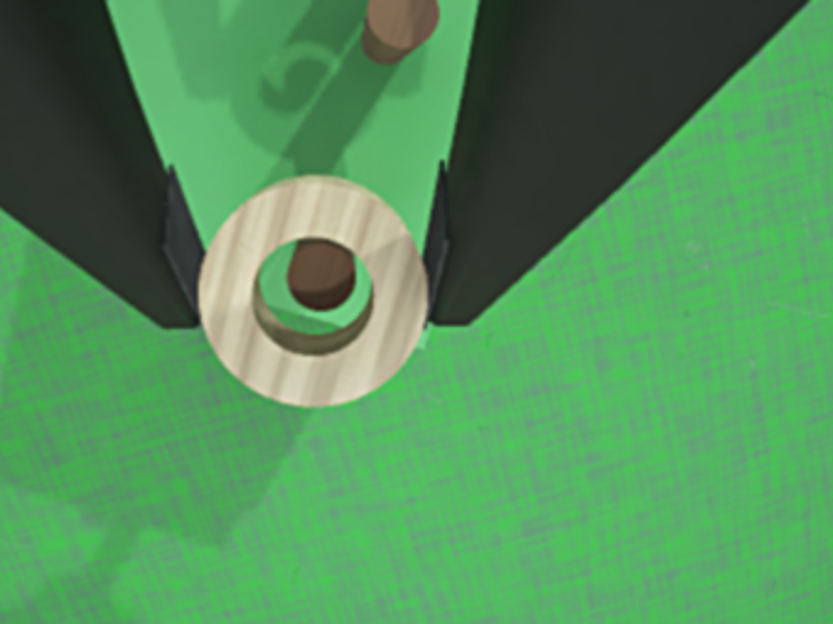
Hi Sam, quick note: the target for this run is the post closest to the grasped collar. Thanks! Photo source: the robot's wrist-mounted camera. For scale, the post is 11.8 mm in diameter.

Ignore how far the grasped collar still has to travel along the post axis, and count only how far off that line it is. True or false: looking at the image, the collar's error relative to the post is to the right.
False
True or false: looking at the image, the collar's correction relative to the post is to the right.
True
